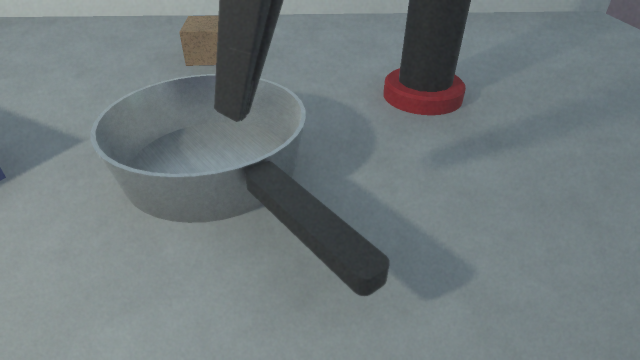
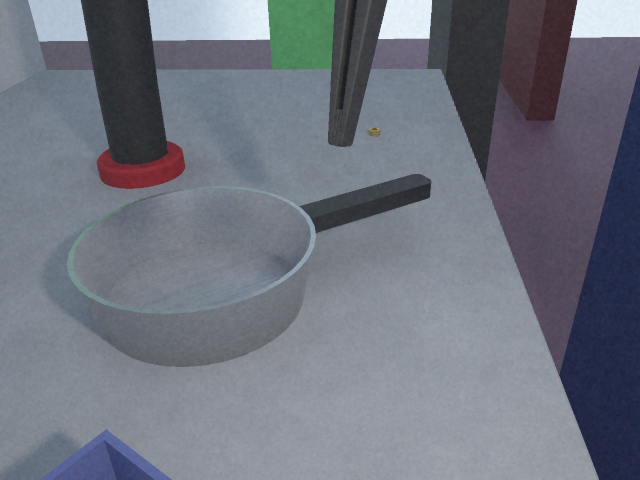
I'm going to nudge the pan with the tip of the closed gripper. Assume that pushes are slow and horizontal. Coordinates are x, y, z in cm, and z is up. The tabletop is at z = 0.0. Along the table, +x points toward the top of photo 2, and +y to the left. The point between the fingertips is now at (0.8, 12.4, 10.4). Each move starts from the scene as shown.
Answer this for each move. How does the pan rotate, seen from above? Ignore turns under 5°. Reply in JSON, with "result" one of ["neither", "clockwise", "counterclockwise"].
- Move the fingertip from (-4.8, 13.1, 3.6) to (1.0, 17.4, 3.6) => {"result": "counterclockwise"}
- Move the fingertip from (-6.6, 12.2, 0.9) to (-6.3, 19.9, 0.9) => {"result": "clockwise"}
